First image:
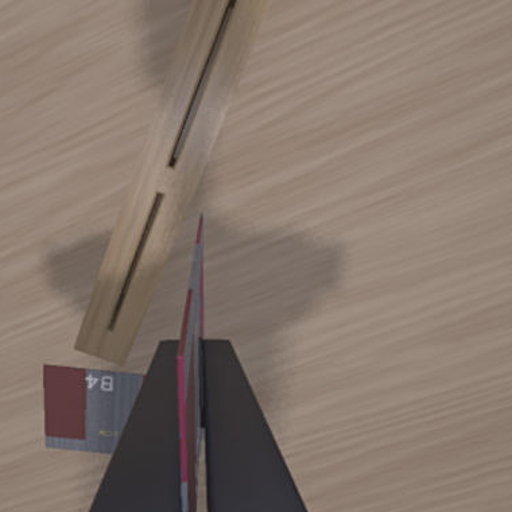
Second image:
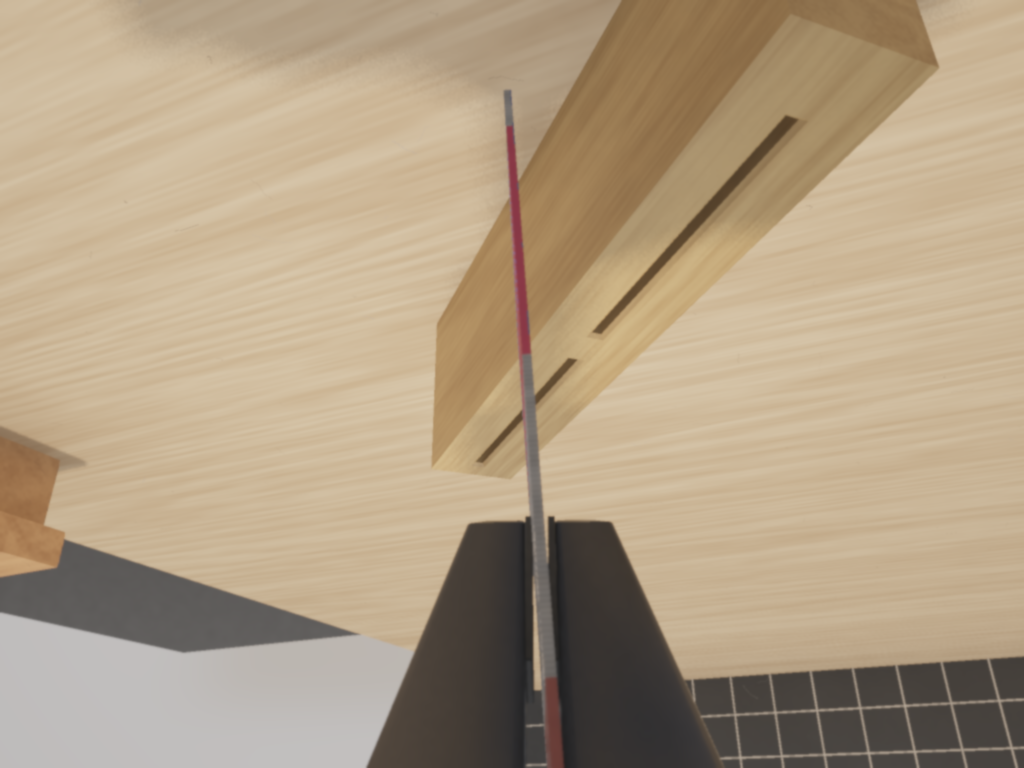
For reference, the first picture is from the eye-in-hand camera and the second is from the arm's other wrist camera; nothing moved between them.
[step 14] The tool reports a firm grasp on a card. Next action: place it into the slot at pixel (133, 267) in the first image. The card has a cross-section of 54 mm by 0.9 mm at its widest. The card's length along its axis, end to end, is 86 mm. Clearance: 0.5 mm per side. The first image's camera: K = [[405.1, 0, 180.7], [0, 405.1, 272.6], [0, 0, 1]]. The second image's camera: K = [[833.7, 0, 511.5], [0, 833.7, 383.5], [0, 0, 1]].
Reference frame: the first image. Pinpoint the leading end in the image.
(202, 289)
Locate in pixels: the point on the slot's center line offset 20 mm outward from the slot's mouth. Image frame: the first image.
(123, 289)
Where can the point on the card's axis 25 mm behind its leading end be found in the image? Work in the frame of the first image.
(199, 323)
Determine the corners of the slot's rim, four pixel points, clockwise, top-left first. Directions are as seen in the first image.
(157, 194), (162, 196), (112, 331), (107, 329)
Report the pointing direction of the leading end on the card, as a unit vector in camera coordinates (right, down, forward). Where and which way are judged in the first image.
[0.08, -0.35, 0.93]
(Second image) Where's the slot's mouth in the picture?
(677, 248)
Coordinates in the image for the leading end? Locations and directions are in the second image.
(514, 236)
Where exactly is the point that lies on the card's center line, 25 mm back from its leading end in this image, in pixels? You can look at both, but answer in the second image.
(525, 393)
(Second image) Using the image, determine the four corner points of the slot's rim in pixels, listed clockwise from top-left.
(784, 121), (798, 125), (602, 336), (592, 334)
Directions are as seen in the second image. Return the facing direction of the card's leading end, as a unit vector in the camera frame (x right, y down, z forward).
[-0.06, -0.88, 0.46]
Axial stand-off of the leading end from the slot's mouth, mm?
2.7 mm
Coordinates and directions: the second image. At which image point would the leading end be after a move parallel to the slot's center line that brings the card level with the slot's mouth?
(514, 220)
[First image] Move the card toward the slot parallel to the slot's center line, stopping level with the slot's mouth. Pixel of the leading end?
(202, 286)
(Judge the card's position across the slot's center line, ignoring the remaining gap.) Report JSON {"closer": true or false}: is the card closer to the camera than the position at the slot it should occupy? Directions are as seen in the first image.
{"closer": false}
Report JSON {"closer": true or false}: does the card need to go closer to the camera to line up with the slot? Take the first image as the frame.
{"closer": true}
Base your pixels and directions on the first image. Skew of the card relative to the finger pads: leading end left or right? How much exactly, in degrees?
3° right
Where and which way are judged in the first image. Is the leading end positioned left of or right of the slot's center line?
right
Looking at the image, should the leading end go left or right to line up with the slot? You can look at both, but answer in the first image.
left
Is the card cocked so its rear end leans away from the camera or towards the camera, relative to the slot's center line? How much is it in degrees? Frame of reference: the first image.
1° away
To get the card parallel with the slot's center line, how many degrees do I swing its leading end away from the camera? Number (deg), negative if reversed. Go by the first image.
1
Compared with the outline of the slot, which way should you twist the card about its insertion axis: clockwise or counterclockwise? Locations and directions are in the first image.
Twist it clockwise.
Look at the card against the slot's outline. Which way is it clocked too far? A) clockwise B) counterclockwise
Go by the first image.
B
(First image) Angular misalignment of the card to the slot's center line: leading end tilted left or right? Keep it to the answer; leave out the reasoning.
right
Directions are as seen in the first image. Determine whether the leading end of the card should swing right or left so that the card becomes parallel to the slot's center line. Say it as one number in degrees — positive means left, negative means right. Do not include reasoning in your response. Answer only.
3
